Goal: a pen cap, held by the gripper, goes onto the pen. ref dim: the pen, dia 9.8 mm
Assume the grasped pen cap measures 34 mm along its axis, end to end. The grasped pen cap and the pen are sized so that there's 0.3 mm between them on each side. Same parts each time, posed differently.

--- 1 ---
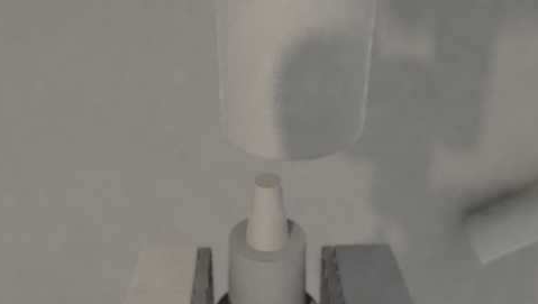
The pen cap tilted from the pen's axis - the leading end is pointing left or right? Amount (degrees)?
0°

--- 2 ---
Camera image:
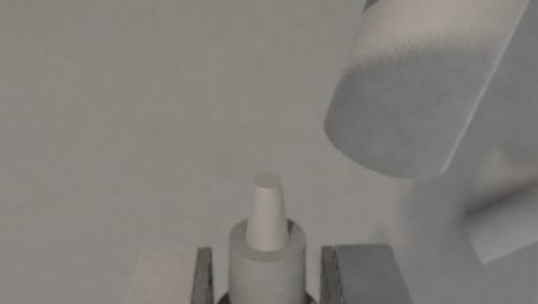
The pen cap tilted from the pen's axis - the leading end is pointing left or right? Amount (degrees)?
Left, 15°

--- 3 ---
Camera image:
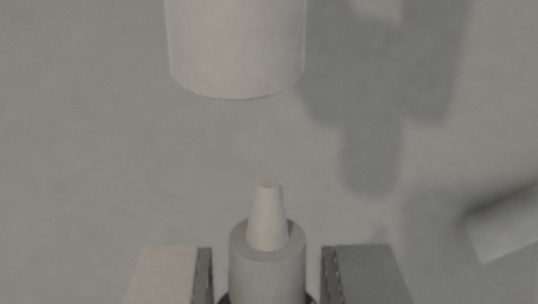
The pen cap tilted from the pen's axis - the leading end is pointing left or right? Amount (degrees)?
0°

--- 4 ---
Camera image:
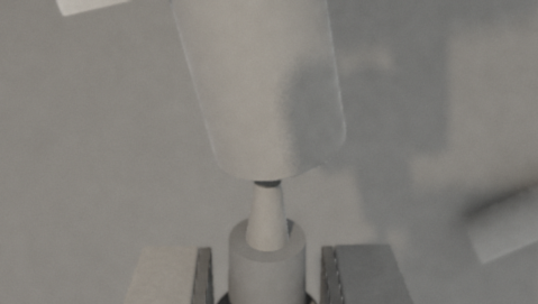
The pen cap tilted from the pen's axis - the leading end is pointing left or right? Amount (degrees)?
Right, 12°

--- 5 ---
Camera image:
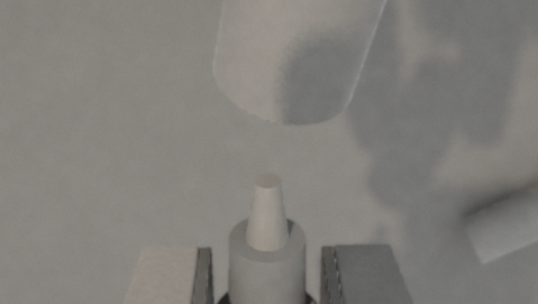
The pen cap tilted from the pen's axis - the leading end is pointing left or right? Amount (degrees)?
Left, 11°

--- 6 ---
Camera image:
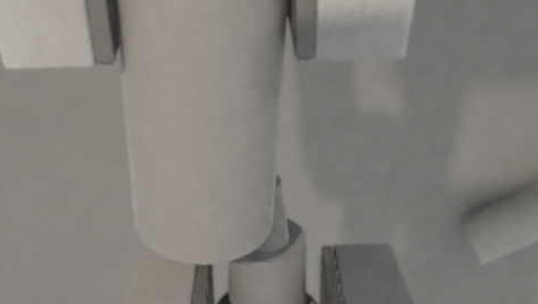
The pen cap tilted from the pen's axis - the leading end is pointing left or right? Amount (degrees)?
Left, 3°

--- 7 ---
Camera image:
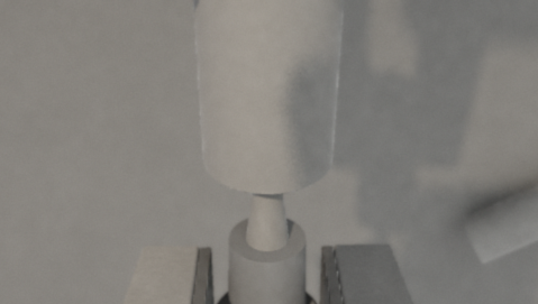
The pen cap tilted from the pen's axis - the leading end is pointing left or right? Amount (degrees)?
0°

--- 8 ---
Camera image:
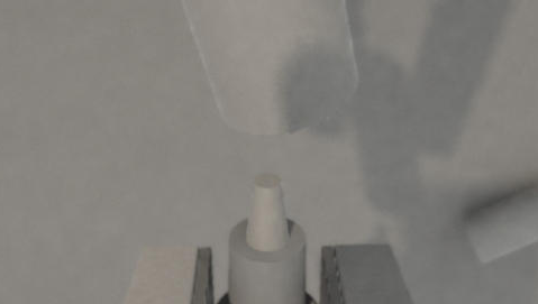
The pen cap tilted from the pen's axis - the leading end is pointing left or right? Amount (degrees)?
Right, 14°
